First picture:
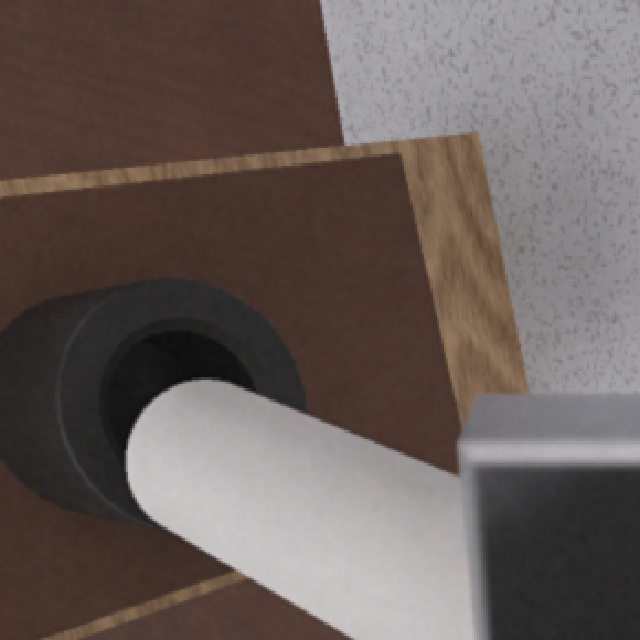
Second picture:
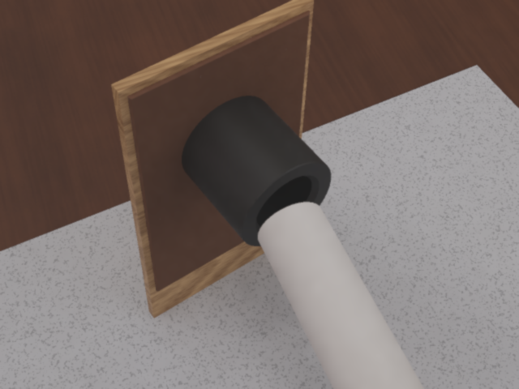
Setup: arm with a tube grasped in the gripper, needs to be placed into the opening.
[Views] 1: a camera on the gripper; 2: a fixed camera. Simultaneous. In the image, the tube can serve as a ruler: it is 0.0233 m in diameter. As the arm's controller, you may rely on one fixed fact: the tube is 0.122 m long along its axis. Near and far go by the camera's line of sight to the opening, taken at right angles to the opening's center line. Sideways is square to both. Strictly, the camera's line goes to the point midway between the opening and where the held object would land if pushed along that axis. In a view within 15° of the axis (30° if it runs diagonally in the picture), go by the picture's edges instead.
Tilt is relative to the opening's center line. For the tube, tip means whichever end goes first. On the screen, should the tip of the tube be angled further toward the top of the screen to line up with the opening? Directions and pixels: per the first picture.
No
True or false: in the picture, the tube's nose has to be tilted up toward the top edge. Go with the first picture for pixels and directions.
False
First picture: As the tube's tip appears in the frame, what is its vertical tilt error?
Tip tilted up
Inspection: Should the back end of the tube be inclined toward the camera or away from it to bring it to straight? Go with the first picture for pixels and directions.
The back end should be inclined 5° toward the camera.
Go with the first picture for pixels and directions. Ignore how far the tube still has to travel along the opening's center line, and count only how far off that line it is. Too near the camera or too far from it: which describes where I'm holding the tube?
Too near the camera.
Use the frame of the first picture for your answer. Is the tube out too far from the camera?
No
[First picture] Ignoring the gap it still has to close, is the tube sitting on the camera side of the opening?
Yes
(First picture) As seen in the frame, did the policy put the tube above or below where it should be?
Below
